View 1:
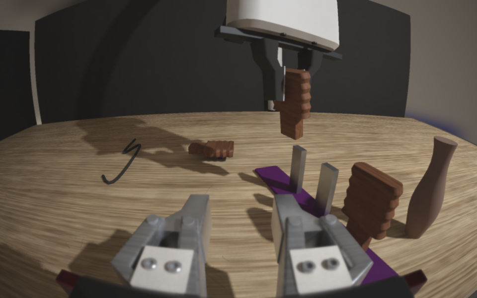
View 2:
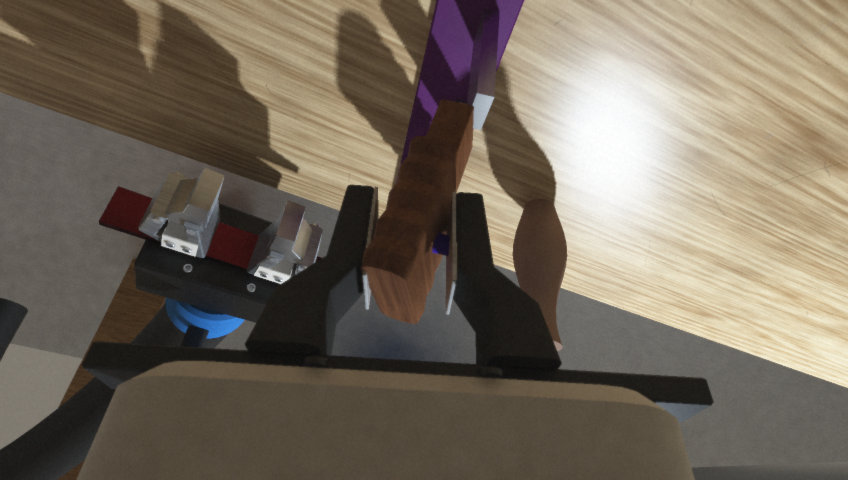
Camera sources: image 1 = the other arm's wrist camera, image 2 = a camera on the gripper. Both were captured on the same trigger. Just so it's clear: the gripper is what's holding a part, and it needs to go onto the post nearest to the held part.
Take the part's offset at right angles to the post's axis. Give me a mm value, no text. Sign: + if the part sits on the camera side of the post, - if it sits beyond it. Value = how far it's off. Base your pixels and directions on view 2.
5.8
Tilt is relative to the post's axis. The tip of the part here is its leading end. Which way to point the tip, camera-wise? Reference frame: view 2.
Away from the camera.
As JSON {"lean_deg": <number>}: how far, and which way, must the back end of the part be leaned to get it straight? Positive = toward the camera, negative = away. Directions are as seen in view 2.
{"lean_deg": 4.7}
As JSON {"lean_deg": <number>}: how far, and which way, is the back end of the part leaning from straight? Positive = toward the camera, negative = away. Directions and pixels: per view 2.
{"lean_deg": -4.7}
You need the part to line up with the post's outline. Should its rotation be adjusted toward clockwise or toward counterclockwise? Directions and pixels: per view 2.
It should be adjusted toward clockwise.
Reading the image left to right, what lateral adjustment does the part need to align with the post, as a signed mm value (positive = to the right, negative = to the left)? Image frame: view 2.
+6.6 mm
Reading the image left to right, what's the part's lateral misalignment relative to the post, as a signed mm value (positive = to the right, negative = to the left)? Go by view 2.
-6.6 mm
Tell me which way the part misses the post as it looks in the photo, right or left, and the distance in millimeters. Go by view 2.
Left, 6.6 millimeters
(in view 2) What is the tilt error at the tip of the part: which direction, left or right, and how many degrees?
Right, 11.3°
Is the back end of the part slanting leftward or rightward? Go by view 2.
It slants leftward.
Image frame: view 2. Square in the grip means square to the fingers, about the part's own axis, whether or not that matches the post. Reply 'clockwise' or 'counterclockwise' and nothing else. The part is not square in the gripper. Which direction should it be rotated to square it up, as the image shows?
clockwise
